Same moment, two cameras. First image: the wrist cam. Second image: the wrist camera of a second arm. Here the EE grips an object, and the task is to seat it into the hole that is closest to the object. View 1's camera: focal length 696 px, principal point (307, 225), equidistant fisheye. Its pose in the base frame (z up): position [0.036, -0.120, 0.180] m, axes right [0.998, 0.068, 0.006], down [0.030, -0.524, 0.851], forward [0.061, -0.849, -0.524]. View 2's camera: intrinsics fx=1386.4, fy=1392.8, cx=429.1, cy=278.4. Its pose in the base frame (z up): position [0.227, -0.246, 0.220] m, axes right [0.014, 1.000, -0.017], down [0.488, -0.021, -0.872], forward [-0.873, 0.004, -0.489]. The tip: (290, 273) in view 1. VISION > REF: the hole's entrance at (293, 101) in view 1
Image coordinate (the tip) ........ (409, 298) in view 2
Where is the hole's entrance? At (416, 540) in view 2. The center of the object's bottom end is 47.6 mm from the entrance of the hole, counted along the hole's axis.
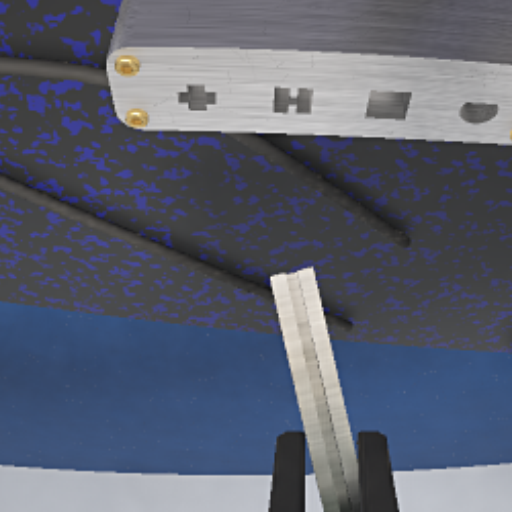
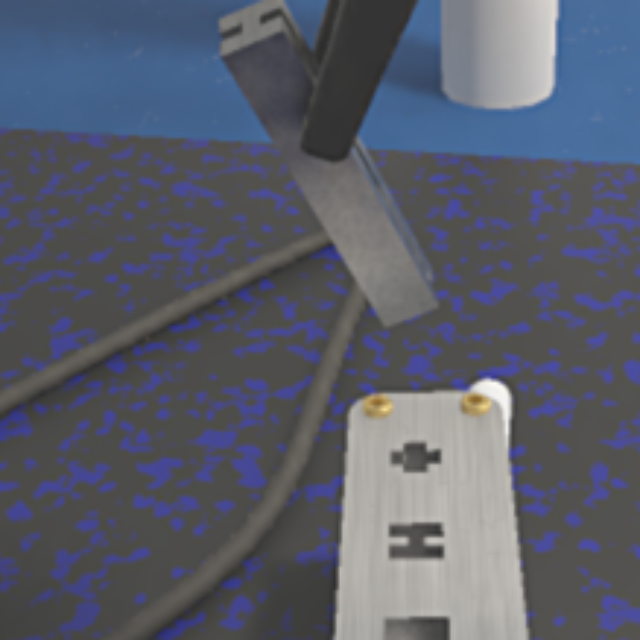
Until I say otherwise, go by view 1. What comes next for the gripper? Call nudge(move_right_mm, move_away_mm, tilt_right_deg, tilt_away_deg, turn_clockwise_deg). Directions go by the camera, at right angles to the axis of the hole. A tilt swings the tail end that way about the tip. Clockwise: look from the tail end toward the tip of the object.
nudge(0.2, 0.0, -13, -22, 4)
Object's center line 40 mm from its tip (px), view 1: (333, 460)
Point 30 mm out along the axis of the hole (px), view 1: (292, 202)
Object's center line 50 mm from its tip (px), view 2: (264, 48)
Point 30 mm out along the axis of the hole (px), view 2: (412, 394)
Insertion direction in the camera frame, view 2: [0.02, 0.87, 0.49]
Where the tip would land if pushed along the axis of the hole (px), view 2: (416, 540)
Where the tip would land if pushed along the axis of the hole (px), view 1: (292, 101)
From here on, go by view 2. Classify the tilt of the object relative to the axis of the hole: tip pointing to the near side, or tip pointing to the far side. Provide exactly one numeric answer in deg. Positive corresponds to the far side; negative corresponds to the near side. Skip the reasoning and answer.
14.7
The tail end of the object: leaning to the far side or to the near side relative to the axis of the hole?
Near side
